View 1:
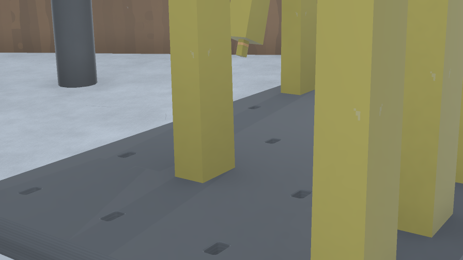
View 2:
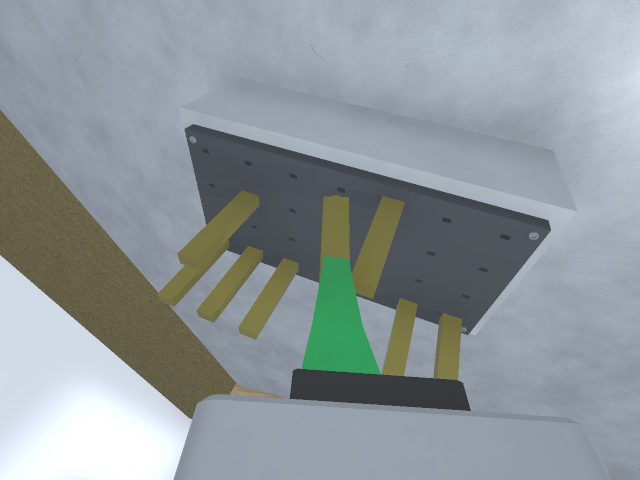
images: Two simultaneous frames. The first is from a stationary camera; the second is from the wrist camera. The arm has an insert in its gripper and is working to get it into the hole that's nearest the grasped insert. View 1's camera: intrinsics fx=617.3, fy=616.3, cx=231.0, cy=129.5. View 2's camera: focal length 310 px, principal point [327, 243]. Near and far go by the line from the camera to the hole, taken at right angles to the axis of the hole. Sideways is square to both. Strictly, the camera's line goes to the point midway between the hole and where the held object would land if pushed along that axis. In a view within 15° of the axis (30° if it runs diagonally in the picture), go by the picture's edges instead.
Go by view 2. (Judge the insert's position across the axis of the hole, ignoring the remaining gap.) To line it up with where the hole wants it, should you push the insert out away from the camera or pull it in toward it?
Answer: Push out
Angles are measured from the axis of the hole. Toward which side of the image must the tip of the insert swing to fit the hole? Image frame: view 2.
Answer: Right
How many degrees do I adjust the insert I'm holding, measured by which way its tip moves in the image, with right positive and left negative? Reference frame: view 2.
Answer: 17°
